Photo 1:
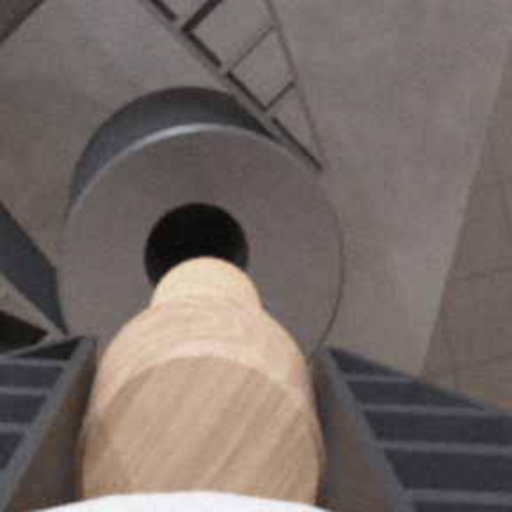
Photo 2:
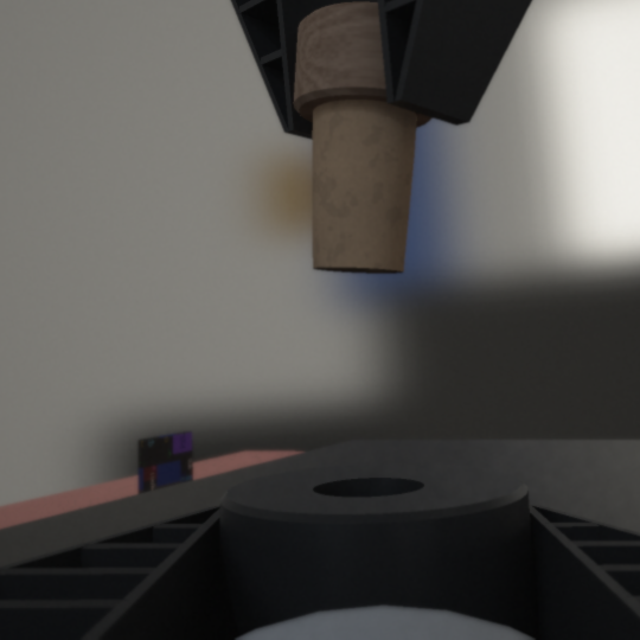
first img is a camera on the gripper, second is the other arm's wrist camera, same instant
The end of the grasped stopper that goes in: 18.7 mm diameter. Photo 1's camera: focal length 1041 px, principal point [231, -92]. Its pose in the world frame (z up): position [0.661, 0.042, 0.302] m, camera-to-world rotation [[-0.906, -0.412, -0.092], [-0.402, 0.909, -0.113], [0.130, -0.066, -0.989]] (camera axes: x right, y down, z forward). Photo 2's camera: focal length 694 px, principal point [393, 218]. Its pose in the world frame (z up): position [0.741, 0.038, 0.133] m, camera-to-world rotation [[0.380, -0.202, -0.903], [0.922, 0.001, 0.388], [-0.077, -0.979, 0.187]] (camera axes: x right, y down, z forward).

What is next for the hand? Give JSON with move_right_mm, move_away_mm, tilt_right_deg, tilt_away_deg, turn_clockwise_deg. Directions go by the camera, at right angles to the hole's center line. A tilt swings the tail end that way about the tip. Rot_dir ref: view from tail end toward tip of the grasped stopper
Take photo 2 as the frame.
{"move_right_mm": 1.0, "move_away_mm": 3.0, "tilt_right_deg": -4, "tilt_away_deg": 4, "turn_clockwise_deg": 0}
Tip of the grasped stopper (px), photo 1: [205, 314]
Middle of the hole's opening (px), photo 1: [196, 255]
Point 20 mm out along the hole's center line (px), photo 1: [206, 293]
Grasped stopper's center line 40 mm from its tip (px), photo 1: [201, 451]
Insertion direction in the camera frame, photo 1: [-0.11, 0.02, 0.99]
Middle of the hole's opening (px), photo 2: [368, 486]
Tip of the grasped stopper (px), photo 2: [358, 270]
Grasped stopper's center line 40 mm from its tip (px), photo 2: [367, 54]
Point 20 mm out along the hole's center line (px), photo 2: [366, 366]
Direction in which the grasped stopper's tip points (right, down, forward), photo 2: [-0.04, 0.99, -0.14]
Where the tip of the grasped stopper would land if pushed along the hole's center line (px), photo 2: [362, 490]
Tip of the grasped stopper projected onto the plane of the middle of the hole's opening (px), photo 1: [188, 239]

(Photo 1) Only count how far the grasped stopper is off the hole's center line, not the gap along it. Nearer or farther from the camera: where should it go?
farther

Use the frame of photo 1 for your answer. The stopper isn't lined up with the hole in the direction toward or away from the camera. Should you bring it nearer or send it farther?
Farther
